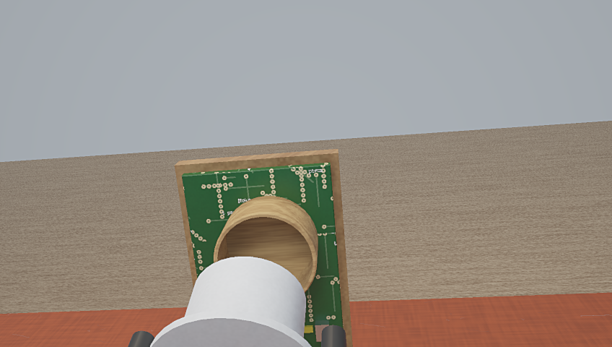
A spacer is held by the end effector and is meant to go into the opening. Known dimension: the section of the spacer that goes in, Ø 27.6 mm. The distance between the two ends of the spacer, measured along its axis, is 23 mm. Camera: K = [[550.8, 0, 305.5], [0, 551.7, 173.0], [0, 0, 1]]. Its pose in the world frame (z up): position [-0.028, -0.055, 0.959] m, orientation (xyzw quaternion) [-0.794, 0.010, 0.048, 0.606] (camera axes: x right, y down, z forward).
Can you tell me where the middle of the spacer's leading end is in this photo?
(249,300)
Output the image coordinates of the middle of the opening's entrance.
(264,262)
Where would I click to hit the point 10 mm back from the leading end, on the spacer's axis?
(243,331)
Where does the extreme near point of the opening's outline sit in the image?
(277,218)
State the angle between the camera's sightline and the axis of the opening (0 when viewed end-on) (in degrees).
25
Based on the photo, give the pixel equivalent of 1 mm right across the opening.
3.4
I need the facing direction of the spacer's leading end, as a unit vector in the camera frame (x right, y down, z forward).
[0.05, -0.53, 0.85]
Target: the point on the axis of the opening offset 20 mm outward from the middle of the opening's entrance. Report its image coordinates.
(256,294)
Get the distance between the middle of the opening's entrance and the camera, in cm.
16.6 cm
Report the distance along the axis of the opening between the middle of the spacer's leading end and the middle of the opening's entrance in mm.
29.3 mm
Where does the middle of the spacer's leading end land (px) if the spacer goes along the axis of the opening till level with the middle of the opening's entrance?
(263,251)
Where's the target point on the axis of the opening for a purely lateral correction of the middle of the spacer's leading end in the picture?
(251,312)
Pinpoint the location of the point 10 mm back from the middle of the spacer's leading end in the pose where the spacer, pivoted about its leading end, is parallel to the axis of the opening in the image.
(243,321)
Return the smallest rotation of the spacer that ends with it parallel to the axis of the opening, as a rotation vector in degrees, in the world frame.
[-17, 0, 2]
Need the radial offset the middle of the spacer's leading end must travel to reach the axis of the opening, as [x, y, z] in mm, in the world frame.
[0.0, 0.0, -3.3]
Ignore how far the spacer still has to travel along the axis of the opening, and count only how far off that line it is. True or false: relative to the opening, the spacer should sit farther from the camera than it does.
True
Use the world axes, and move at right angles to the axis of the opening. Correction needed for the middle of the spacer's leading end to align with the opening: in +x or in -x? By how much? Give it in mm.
0.0 mm
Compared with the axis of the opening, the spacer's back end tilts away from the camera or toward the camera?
away
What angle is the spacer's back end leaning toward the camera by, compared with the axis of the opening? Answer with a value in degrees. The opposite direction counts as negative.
-16
